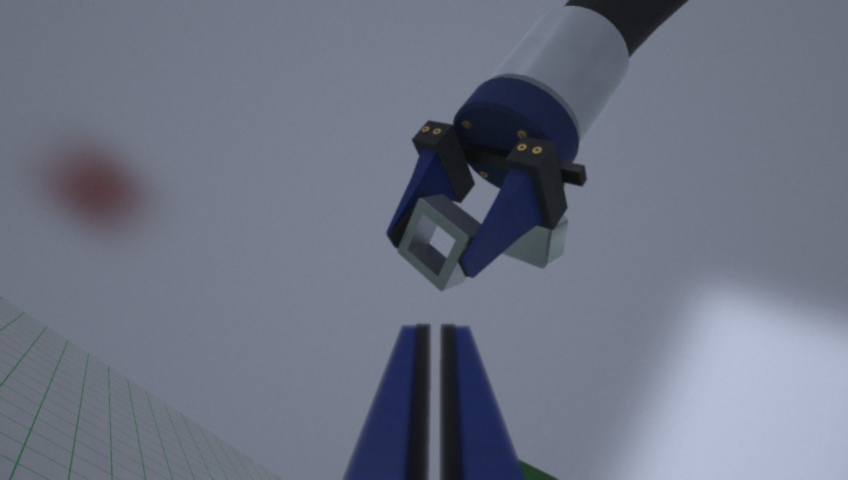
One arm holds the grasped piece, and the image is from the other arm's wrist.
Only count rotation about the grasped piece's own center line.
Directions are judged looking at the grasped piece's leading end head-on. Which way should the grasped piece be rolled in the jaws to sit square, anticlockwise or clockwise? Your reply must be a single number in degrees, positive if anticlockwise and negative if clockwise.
+20
